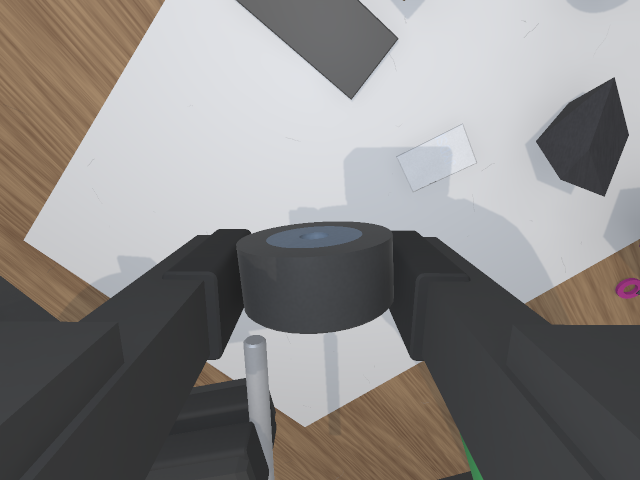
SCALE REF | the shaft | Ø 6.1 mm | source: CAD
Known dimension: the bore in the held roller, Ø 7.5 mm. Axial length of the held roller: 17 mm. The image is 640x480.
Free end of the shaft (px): (254, 339)
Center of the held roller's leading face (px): (319, 299)
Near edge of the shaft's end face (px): (253, 344)
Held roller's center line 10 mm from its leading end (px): (316, 262)
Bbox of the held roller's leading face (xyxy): [244, 274, 393, 335]
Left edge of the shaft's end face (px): (245, 340)
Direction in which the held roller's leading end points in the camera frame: [0.07, 0.97, 0.23]
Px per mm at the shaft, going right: 3.8
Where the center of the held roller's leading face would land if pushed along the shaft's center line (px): (319, 339)
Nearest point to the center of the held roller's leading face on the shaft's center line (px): (251, 299)
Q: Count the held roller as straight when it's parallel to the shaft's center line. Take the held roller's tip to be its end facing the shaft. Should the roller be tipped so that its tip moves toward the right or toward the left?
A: Its tip should move toward the left.
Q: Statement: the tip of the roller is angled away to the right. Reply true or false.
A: true
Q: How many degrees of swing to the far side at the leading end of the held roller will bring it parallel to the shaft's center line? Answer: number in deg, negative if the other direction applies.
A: 3
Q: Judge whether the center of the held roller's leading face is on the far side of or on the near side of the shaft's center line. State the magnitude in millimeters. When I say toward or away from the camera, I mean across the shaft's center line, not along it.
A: 2 mm to the near side
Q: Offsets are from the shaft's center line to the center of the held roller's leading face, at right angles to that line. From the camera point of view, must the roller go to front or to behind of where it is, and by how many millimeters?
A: To behind, 2 mm
